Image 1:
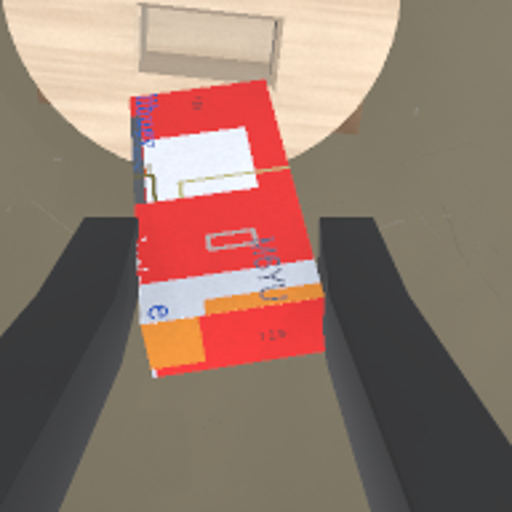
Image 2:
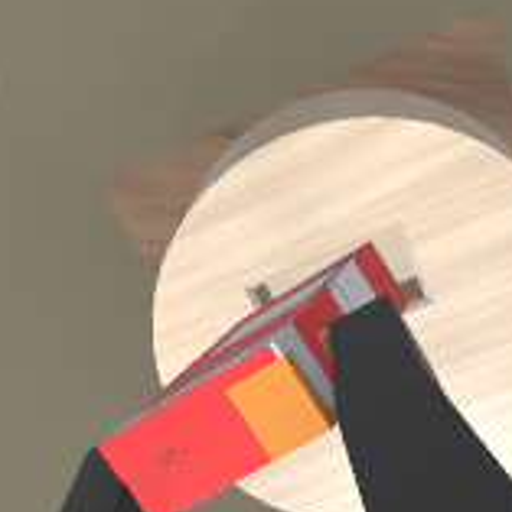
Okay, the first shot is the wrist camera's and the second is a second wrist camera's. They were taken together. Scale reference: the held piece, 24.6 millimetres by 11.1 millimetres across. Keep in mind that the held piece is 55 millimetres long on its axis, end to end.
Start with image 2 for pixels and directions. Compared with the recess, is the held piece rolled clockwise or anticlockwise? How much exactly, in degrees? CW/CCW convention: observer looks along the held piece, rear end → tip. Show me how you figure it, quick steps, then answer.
Across its tip, its midline runs from (304, 280) to (342, 340)
Matched to the recess, that would run from (309, 277) to (337, 342)
So it's rolled about 10° anticlockwise
Answer: 10° anticlockwise
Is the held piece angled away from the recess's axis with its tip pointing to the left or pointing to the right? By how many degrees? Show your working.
Tip at (323, 310)
50 mm back along its center line: (224, 422)
If it were straight, that would be at (320, 459)
The difference has a component of 95.5 px to the left
At about 8.96 px/mm, that's 95.5 / 8.96 = 10.7 mm
Its rear end leans asin(10.7 / 50) = 12° that way, so its tip points to the right
Answer: 12° right
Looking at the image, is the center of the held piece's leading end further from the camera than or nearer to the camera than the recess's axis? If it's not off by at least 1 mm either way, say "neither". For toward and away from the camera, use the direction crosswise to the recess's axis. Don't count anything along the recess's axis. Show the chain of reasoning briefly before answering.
Image 2: tip at (323, 310), recess at (339, 294)
Image 1: tip at (201, 113), recess at (206, 49)
Let g be the gap along the axis, d the offset away from image 2's camera, and s the offset to the right in image 2
s ≈ -2.5 mm
In image 2 it looks 2.4 mm out along the axis: 0.32 g + 0.95 d + 0.02 s = 2.4
In image 1 it looks 11.6 mm out along the axis: 0.34 g - 0.9 d - 0.28 s = 11.6
Solving: g = 20.6 mm, d = -4.3 mm
Answer: nearer
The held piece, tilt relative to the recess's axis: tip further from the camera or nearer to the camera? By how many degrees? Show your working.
Tip at (323, 310)
50 mm back along its center line: (224, 422)
If it were straight, that would be at (320, 459)
The difference has a component of 31.0 px nearer to the camera
At about 7.99 px/mm, that's 31.0 / 7.99 = 3.9 mm
Its rear end leans asin(3.9 / 50) = 4° that way, so its tip points further from the camera
Answer: 4° further
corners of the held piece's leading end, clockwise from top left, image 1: (129, 97), (265, 78), (269, 129), (139, 147)
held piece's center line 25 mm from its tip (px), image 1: (214, 199)
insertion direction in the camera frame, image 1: [0.01, -0.53, 0.85]
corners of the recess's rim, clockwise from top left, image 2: (252, 290), (396, 229), (426, 298), (284, 356)
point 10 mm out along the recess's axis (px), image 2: (339, 313)
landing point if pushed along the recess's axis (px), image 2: (324, 271)
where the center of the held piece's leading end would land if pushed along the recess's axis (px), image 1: (208, 72)
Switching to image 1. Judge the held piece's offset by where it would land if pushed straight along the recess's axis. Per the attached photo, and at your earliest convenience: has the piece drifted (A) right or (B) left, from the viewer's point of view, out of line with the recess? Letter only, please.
A
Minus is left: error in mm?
1.1 mm
